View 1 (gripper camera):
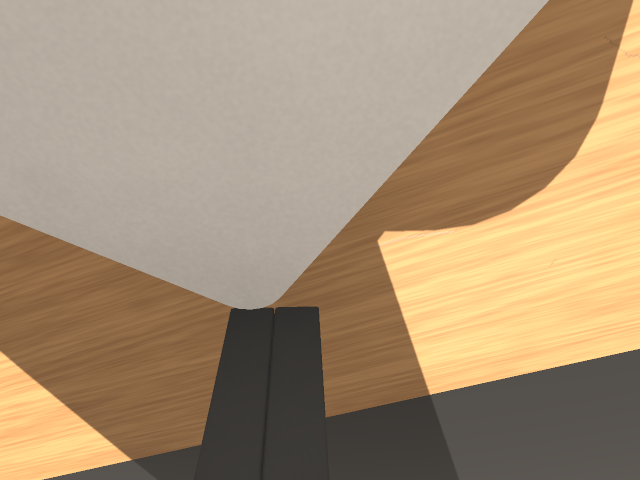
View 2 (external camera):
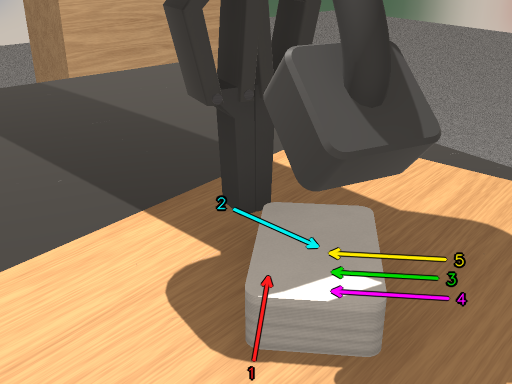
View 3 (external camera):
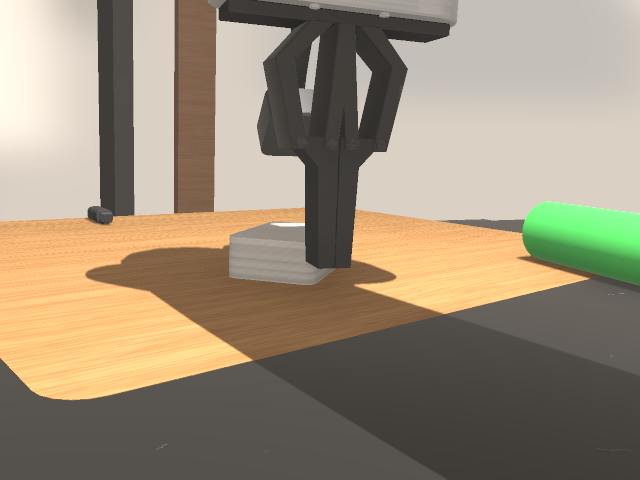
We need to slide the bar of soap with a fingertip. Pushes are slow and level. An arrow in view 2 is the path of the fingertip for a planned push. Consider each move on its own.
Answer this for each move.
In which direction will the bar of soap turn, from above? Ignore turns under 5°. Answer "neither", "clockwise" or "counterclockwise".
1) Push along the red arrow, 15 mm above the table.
clockwise
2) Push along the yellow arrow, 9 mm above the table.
counterclockwise
